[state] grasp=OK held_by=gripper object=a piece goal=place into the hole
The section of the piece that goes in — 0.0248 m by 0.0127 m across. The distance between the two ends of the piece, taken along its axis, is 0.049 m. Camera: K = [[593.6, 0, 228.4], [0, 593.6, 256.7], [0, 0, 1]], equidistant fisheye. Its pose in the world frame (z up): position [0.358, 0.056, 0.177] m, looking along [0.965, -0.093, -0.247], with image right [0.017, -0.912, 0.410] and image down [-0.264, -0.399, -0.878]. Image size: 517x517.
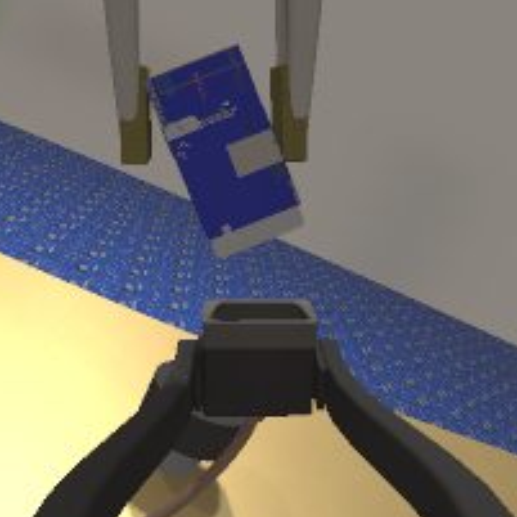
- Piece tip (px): (259, 239)
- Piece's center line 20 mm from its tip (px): (231, 169)
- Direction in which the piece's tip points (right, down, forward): [0.37, 0.91, 0.19]
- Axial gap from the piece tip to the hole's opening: 20.5 mm
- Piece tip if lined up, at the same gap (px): (259, 238)
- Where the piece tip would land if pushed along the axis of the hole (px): (258, 311)
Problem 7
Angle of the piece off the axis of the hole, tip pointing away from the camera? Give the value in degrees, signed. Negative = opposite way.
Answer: -2
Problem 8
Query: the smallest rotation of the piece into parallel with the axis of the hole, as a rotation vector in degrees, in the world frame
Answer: [22, -3, 1]
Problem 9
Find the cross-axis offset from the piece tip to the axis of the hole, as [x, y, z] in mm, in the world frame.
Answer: [0.3, -0.1, 0.1]
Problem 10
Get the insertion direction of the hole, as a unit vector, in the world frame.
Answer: [0.00, -0.41, -0.91]
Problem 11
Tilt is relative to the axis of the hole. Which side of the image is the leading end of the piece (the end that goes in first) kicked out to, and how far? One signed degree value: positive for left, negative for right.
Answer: -22°
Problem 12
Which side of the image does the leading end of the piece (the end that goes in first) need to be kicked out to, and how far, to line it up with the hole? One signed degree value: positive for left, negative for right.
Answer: 22°
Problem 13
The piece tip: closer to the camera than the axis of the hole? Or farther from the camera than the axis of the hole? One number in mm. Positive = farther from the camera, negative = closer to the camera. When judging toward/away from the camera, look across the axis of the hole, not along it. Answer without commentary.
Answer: -0.3
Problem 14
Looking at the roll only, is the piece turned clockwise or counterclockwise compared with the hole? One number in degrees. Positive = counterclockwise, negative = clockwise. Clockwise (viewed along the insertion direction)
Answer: 4
